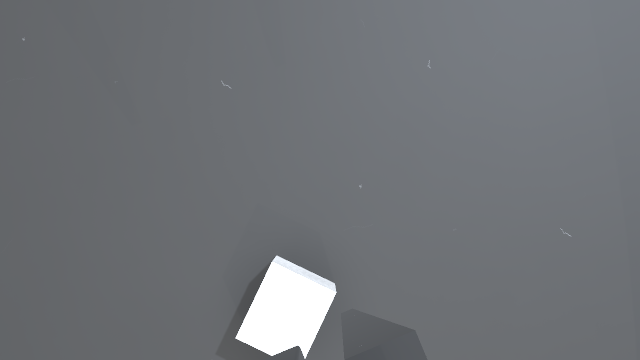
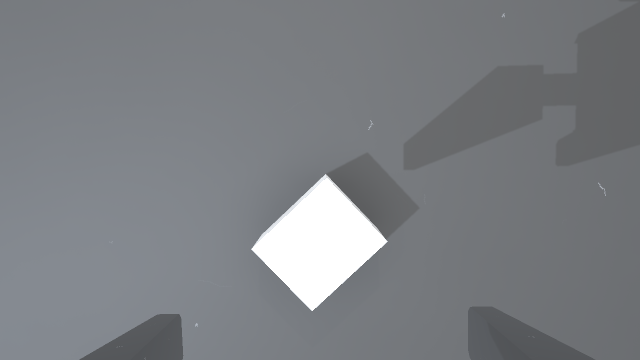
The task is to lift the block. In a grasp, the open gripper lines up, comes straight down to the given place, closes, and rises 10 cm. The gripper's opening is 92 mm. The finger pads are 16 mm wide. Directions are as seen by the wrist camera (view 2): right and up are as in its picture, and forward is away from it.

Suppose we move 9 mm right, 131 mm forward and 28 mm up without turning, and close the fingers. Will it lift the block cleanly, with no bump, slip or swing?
No.

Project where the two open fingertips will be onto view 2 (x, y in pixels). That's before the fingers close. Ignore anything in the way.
(267, 212) and (402, 209)

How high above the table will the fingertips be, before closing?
14 mm
